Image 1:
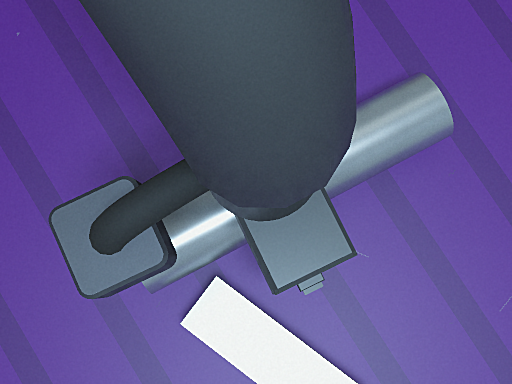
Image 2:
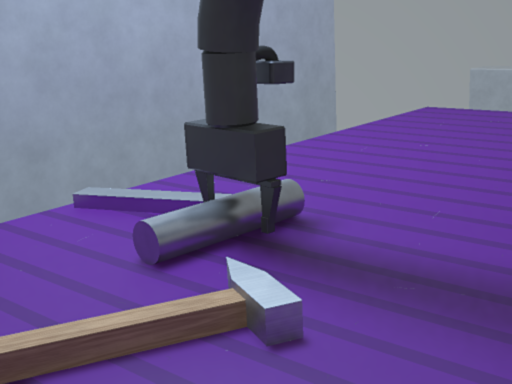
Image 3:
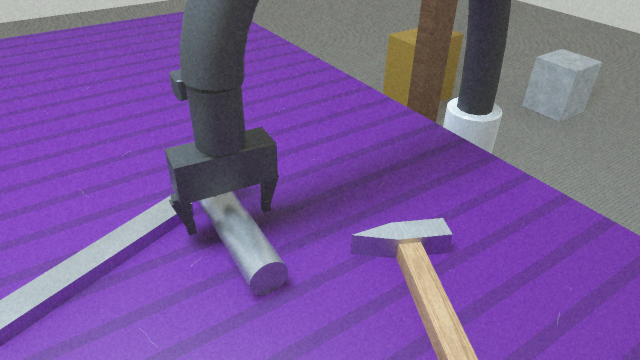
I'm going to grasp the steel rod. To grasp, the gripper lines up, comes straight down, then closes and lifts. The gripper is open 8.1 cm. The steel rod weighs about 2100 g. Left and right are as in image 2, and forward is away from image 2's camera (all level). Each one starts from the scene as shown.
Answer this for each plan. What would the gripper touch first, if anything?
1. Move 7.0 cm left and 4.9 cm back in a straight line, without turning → Nothing
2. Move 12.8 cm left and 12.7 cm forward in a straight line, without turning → The steel rod
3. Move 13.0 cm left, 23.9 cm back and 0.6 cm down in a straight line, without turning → The steel rod
